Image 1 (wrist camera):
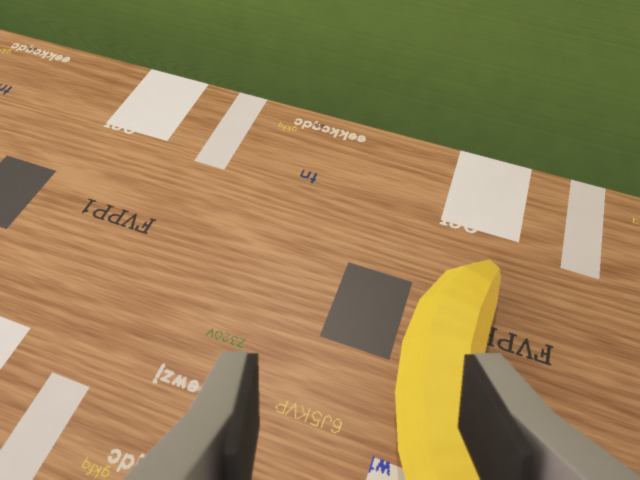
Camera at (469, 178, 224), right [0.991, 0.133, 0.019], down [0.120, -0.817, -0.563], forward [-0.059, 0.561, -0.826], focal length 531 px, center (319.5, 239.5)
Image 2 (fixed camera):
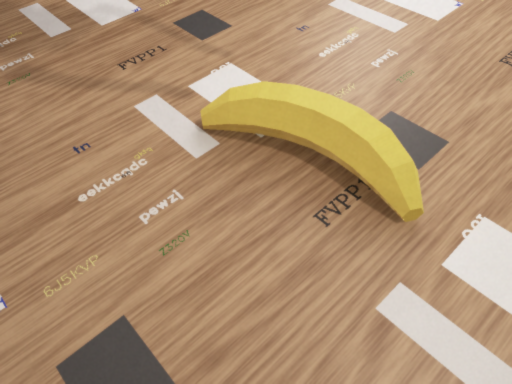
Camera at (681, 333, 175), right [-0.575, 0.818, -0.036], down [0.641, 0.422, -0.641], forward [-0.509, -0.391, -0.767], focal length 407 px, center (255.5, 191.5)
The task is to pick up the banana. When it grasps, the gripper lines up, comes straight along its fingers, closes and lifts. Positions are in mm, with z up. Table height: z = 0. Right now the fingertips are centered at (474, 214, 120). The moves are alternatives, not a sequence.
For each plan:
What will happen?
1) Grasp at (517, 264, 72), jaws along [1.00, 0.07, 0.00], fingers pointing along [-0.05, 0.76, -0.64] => The fingers miss it, and close on air.
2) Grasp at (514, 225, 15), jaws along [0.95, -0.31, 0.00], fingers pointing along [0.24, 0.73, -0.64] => A finger hits the banana on the way in.
